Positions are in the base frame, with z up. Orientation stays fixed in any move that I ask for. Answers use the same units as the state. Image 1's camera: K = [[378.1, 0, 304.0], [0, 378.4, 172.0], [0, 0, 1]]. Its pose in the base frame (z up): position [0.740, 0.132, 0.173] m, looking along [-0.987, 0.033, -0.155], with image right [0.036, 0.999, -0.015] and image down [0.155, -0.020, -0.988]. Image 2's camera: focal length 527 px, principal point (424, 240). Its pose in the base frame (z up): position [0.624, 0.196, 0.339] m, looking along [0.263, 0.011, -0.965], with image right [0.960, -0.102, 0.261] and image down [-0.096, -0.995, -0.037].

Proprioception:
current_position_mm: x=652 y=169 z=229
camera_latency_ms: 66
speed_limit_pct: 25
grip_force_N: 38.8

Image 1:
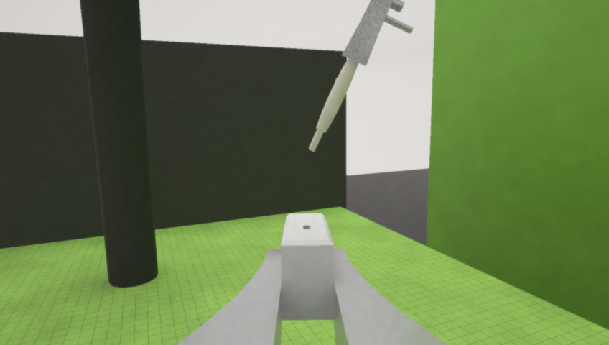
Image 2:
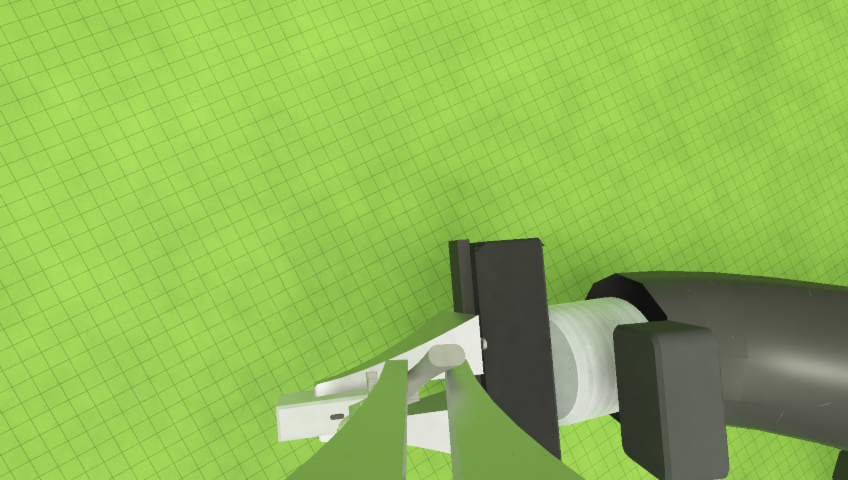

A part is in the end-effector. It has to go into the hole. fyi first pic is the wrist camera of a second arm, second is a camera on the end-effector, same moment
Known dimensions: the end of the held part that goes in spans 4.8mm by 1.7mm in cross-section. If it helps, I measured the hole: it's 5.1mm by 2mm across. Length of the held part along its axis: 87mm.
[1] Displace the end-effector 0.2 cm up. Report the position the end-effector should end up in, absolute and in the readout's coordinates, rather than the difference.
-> x=652 y=169 z=231
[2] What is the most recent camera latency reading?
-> 66 ms
